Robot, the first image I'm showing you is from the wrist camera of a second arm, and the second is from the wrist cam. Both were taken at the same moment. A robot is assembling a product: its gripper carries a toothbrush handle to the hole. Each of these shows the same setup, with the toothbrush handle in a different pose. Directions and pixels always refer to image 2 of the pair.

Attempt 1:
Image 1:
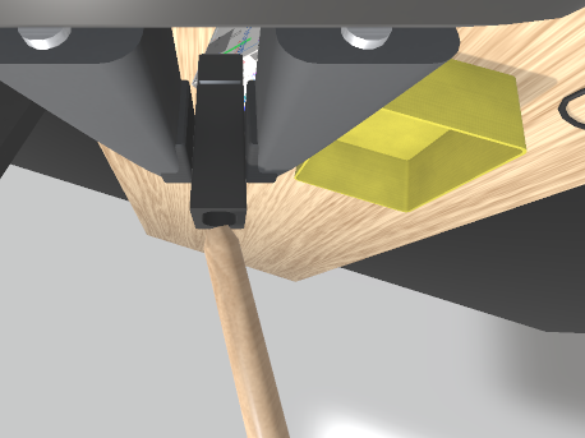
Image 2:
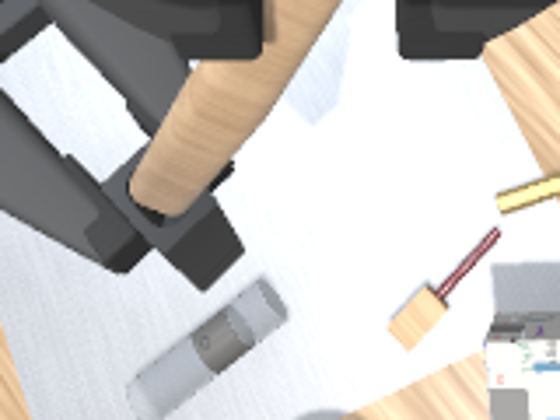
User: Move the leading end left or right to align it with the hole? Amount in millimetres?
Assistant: 0 mm
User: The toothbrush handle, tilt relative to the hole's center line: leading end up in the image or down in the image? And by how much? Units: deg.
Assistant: Down, 0.9 deg
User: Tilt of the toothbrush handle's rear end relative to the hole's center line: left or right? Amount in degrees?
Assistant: Right, 20.2 deg

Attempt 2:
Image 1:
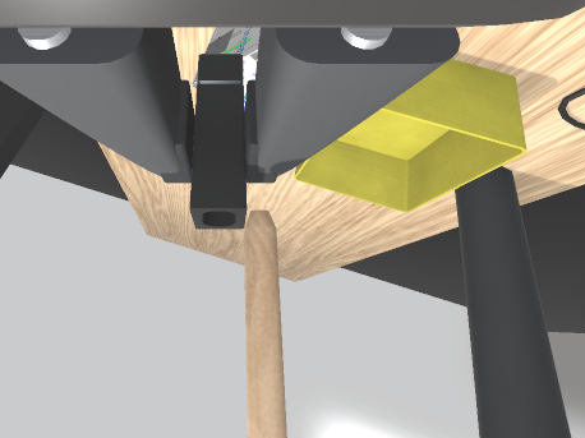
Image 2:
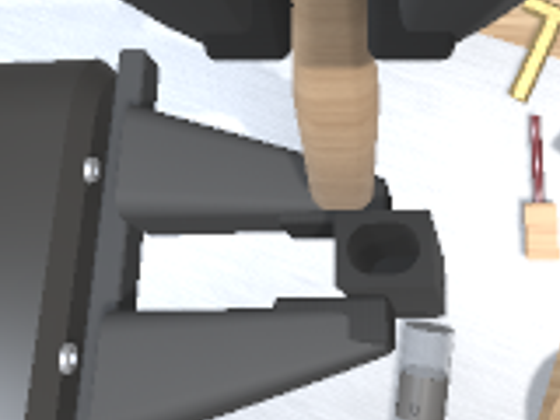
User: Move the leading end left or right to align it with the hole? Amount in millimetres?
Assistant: Right, 7 mm
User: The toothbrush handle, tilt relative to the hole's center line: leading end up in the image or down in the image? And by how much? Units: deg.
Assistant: Down, 0.1 deg
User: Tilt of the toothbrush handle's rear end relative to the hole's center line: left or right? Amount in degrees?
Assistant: Right, 7.8 deg

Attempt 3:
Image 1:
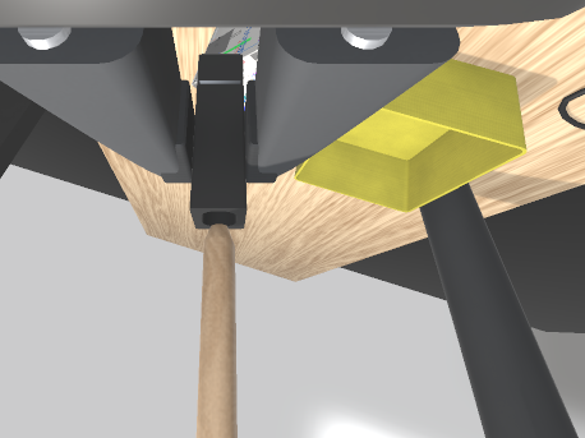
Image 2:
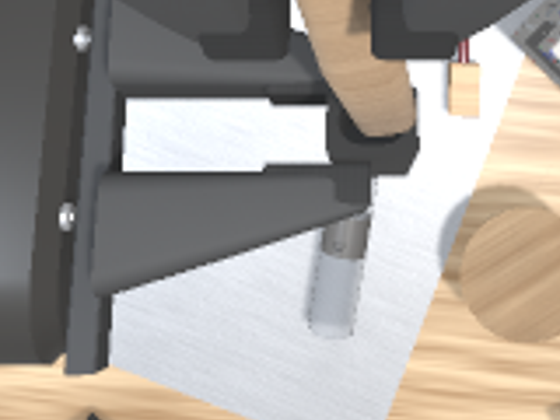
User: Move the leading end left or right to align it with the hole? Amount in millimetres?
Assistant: Left, 3 mm
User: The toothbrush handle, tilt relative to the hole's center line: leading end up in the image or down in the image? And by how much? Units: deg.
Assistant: Down, 0.1 deg
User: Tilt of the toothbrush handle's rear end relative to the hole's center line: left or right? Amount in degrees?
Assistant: Left, 4.6 deg

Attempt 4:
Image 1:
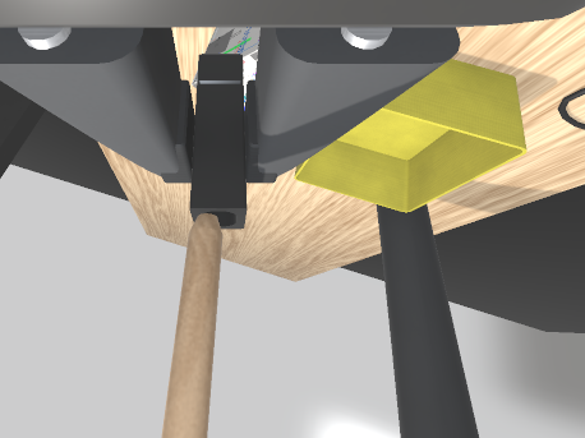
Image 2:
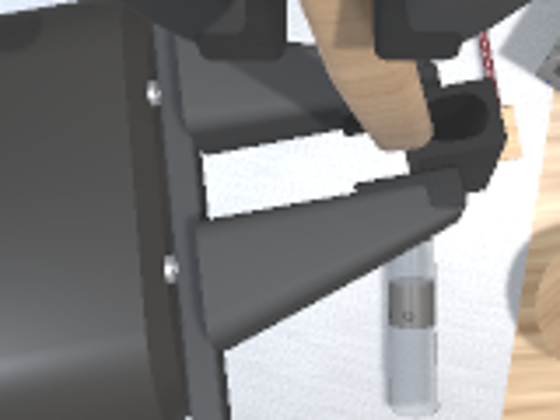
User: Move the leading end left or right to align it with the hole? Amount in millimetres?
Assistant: Right, 10 mm
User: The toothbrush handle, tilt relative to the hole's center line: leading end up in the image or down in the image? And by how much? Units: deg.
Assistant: Up, 4.5 deg
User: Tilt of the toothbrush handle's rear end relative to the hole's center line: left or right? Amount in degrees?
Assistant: Left, 4.2 deg

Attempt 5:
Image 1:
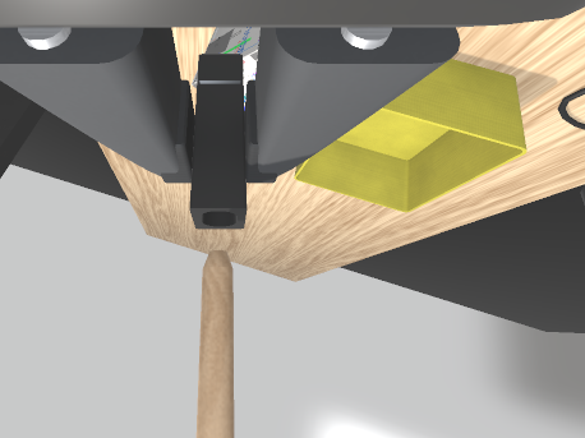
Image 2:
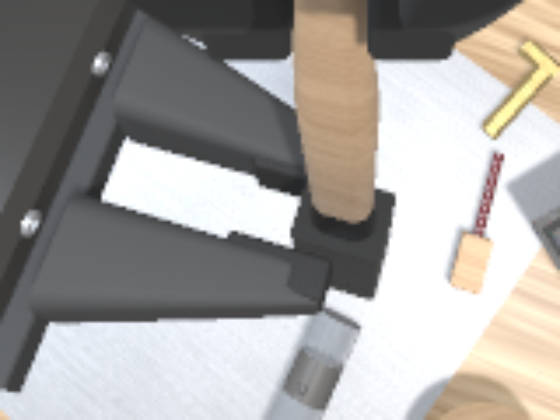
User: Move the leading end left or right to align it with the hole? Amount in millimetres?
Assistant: 0 mm
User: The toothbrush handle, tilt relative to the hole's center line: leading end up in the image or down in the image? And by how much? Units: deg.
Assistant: Down, 0.1 deg
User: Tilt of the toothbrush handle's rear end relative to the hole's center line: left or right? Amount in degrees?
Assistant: Left, 0.3 deg
